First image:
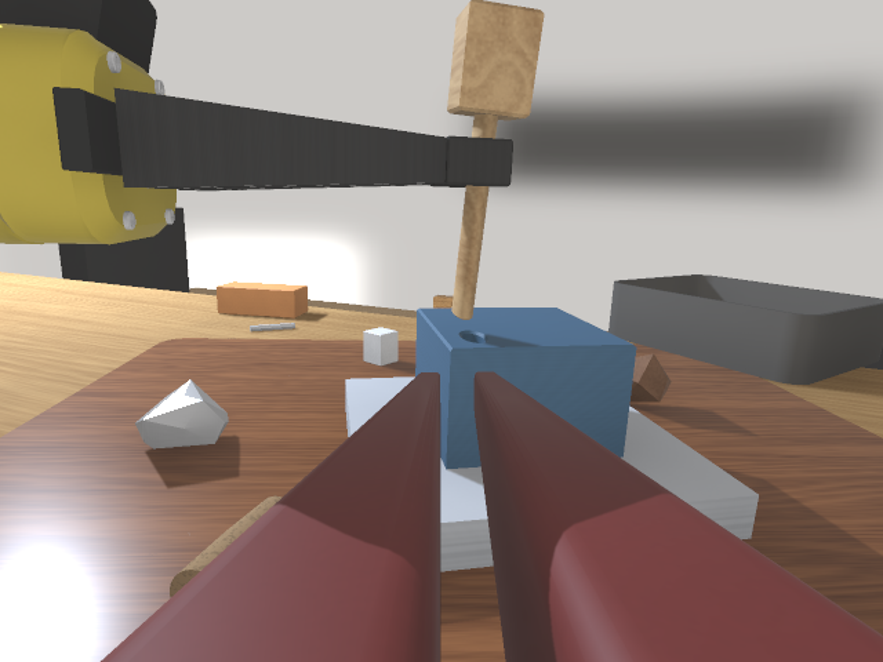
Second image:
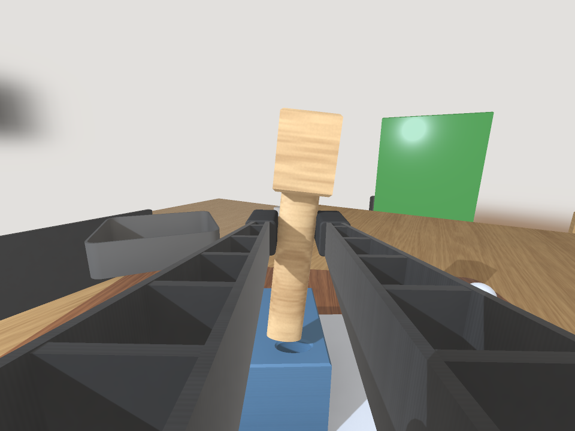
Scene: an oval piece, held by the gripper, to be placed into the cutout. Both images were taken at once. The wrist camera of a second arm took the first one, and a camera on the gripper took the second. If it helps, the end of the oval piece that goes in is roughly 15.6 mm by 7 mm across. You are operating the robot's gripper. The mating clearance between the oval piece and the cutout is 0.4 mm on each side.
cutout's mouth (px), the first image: (473, 336)
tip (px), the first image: (461, 313)
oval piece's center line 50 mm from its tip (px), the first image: (479, 167)
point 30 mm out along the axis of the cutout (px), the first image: (477, 250)
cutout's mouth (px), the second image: (294, 345)
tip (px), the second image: (283, 337)
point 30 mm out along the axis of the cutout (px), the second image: (295, 287)
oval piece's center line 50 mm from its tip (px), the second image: (296, 229)
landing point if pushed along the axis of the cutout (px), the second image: (283, 350)
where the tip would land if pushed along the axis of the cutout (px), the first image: (461, 333)
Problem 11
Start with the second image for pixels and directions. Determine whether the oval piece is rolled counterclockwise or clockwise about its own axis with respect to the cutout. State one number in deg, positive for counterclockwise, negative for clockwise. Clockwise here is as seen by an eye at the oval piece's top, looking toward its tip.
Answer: -2.5
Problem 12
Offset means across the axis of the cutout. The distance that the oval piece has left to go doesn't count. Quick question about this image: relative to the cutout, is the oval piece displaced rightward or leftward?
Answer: It's displaced leftward.
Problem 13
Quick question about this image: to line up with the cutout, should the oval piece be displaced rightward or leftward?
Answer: It should be displaced rightward.
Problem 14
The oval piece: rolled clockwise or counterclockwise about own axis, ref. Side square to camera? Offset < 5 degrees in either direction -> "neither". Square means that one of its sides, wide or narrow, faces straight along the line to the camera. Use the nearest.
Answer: neither
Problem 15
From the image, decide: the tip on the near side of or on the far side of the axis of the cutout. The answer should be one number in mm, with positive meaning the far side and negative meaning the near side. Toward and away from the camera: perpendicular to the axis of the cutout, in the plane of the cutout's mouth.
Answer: -3.5
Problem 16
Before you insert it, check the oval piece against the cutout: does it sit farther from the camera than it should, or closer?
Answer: Closer
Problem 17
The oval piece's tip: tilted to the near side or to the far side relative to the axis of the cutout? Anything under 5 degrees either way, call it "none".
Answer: none
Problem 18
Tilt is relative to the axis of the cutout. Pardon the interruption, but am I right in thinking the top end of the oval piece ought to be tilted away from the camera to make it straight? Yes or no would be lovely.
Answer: No
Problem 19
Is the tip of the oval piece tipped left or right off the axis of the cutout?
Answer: left
